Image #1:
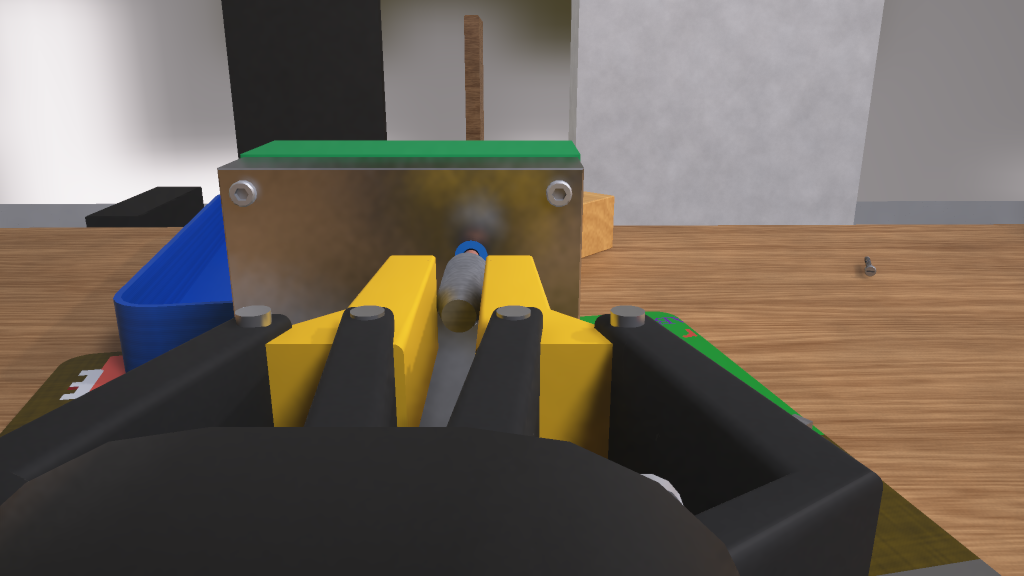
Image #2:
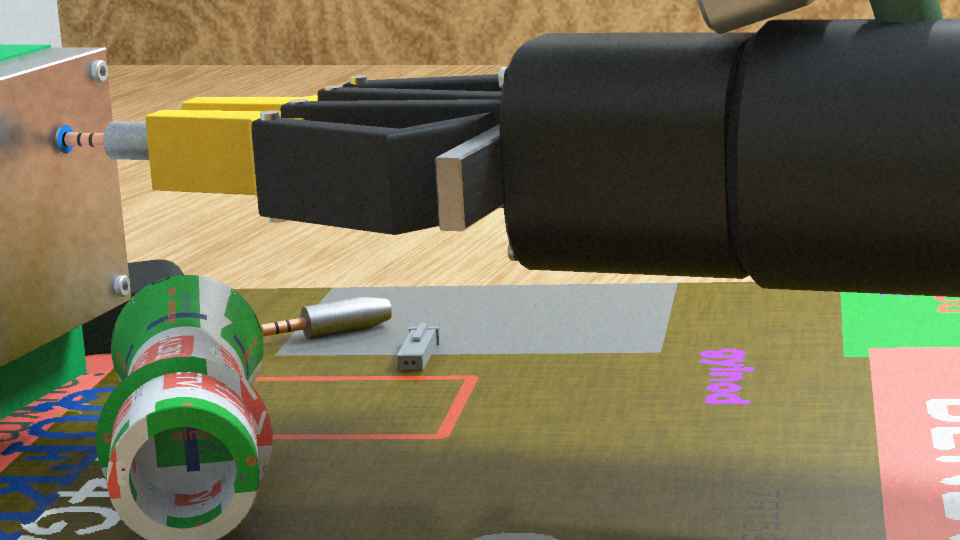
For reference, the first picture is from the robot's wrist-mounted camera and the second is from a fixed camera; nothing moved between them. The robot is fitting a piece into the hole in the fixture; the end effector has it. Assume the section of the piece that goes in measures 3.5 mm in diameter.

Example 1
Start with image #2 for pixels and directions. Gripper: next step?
It's lined up and straight, so guide it straight in.
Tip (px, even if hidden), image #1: (471, 256)
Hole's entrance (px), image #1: (471, 256)
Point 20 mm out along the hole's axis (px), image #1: (466, 282)
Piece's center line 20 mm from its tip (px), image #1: (465, 283)
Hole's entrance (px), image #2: (66, 139)
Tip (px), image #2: (66, 139)
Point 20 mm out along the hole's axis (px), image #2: (133, 140)
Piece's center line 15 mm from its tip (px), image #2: (116, 140)
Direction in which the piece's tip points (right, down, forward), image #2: [-0.93, -0.04, 0.37]
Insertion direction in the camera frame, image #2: [-0.93, -0.04, 0.37]
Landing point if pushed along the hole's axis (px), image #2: (66, 139)
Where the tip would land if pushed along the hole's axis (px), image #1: (471, 256)
